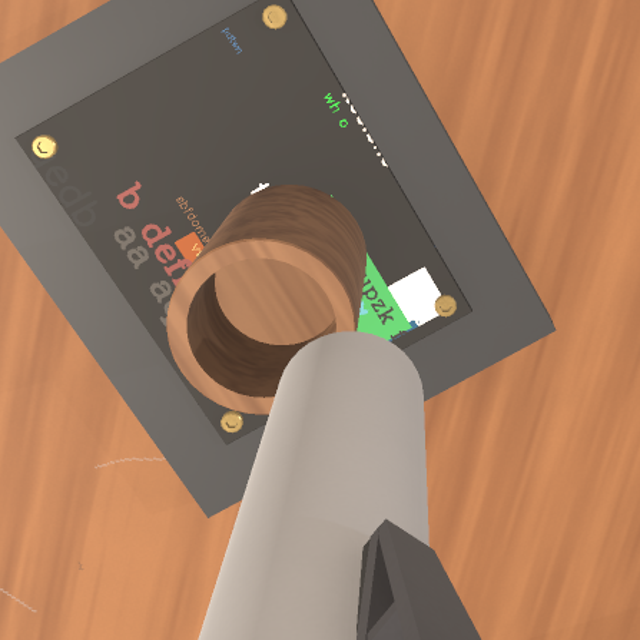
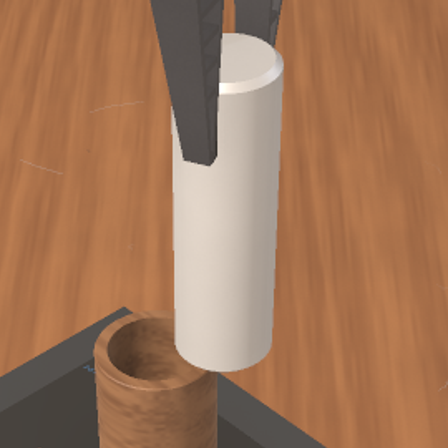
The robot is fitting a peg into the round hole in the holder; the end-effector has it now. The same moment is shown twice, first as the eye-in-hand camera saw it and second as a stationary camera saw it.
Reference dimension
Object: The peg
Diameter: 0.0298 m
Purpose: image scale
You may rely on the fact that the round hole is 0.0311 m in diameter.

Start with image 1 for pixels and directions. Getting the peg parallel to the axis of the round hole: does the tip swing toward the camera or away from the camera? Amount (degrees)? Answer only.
0.0°
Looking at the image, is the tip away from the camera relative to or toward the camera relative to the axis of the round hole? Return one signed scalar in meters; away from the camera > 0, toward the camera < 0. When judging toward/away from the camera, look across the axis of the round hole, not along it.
0.0067
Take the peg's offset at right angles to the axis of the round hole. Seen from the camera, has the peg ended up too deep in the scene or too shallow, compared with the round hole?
Too deep
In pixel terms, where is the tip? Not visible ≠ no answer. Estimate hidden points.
(351, 395)
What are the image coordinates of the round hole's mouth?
(262, 329)
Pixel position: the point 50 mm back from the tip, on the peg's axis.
(334, 526)
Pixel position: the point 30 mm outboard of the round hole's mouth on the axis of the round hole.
(238, 386)
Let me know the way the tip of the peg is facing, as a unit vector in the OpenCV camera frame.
[-0.08, -0.24, 0.97]
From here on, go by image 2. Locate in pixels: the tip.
(223, 344)
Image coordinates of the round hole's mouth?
(155, 348)
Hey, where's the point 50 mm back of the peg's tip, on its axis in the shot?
(225, 211)
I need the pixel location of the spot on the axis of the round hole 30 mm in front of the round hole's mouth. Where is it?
(153, 273)
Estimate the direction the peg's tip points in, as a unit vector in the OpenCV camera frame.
[0.07, 0.72, 0.69]
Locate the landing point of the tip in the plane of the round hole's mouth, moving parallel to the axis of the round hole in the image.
(222, 363)
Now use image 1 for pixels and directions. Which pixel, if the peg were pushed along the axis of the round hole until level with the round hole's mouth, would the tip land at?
(353, 381)
